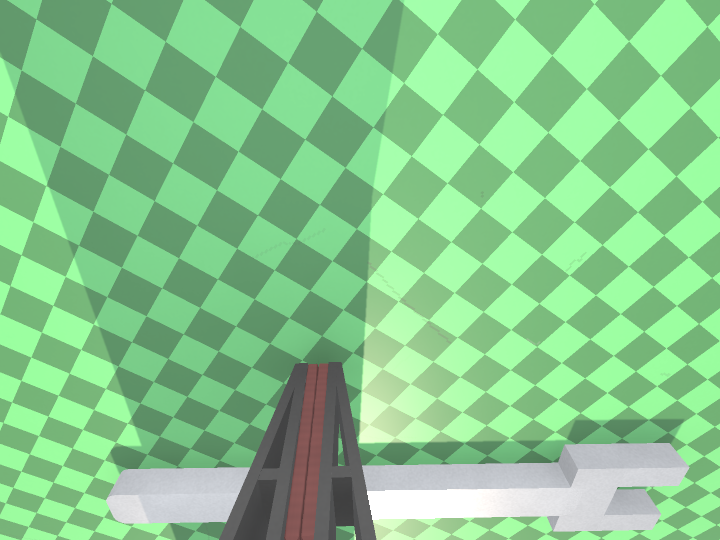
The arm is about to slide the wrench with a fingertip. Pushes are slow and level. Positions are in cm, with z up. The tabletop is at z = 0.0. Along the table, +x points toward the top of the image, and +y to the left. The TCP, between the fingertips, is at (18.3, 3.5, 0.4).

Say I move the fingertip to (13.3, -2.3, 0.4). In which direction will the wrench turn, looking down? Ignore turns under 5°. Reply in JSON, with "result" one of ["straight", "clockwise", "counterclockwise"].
{"result": "clockwise"}

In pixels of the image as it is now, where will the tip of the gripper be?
(519, 500)

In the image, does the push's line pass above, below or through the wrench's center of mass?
Above it

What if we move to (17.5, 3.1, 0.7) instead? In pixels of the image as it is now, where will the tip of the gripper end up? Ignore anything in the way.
(340, 411)
